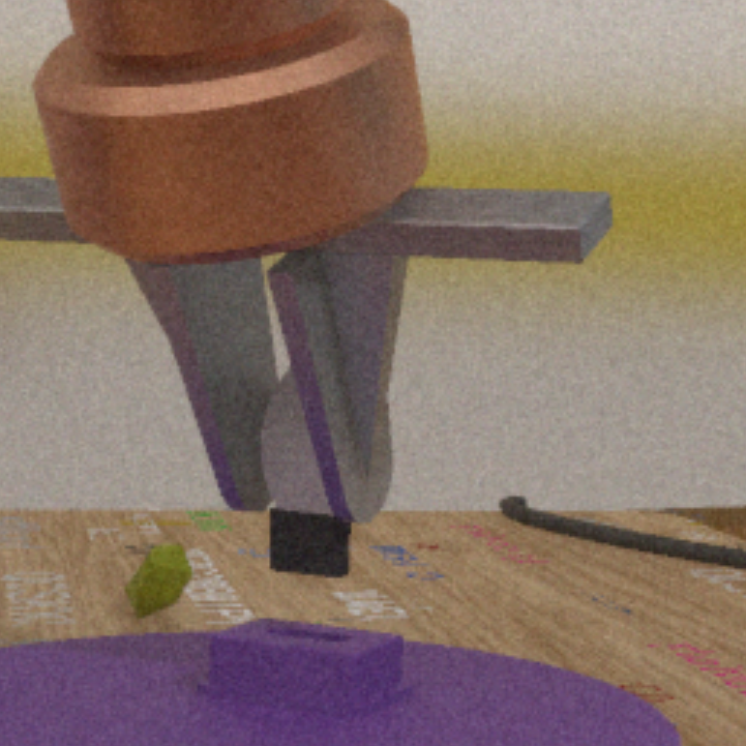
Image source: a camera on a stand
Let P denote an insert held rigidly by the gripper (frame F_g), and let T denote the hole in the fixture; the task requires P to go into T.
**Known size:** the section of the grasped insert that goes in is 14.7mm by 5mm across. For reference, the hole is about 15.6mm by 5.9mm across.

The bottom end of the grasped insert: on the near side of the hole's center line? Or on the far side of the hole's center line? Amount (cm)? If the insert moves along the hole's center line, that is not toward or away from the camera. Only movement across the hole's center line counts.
Can't tell exactly from this view: probably between 0.40 cm to the near side and 0.70 cm to the far side. A closer look or another angle would help.
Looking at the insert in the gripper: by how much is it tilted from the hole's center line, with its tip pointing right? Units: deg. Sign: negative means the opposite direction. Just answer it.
0
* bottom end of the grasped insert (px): (309, 572)
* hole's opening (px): (307, 634)
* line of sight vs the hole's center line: 78°
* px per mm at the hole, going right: 5.8
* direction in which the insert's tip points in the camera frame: [-0.04, 0.99, 0.15]
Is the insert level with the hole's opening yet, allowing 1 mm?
no
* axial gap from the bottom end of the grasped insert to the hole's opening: 1.10 cm
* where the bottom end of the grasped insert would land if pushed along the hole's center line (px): (307, 634)
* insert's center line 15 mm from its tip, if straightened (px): (311, 486)
